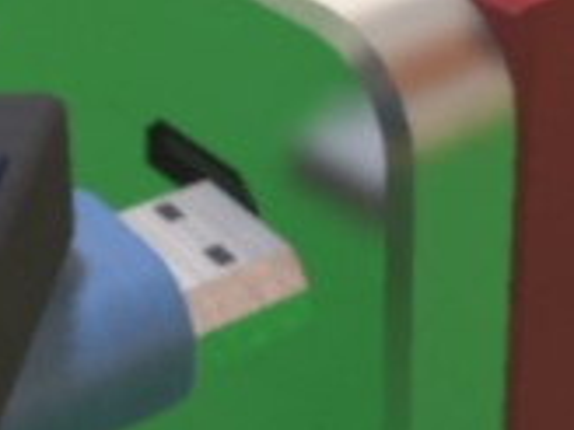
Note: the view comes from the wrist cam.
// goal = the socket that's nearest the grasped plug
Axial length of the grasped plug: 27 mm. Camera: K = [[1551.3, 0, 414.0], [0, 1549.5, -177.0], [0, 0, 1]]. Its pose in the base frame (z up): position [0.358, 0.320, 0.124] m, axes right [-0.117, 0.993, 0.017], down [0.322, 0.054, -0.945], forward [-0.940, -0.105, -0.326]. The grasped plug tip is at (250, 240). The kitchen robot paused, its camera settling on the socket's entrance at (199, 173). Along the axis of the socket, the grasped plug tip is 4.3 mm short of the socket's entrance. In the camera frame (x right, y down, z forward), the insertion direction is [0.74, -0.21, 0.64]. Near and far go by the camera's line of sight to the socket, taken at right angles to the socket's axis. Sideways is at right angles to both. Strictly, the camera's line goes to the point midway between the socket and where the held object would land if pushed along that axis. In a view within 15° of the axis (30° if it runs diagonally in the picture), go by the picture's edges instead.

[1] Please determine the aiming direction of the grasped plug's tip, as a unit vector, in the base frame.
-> [-0.72, 0.70, -0.01]

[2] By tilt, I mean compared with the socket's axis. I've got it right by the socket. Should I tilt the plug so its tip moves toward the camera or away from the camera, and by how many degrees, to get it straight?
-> Tip away from the camera, 2°

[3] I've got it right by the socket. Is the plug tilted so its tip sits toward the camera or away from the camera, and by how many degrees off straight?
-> Tip toward the camera, 2°

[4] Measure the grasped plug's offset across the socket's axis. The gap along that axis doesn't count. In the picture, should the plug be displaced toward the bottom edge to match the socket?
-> No

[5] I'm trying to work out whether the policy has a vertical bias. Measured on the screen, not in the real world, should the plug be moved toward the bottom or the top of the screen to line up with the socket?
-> Top

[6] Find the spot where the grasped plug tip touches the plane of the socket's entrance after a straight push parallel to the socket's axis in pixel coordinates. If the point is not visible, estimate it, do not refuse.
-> (302, 216)

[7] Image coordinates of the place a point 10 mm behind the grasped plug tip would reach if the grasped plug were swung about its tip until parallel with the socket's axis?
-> (120, 302)

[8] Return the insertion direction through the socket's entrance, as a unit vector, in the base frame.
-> [-0.76, 0.66, 0.00]

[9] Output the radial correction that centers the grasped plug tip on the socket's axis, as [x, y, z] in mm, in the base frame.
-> [-8.0, -9.2, -2.4]

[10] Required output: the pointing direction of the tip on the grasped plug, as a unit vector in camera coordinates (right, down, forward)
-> [0.78, -0.18, 0.60]

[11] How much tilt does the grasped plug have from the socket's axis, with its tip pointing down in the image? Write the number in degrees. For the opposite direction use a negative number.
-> +3

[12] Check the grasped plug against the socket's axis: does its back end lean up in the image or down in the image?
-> up

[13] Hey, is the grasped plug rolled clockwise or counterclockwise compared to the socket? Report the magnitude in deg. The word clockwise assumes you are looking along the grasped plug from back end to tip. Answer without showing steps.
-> 0°

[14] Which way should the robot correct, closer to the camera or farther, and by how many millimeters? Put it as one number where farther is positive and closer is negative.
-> +11.1 mm

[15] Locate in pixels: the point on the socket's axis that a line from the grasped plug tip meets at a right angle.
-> (149, 195)

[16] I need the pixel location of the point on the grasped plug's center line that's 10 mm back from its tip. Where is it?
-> (115, 296)

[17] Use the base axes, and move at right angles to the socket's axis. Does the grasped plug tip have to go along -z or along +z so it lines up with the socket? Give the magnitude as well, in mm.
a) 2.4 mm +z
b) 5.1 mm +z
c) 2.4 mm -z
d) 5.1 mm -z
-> c

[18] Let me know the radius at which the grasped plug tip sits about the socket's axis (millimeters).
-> 12.4

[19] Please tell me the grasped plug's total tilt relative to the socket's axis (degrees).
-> 3
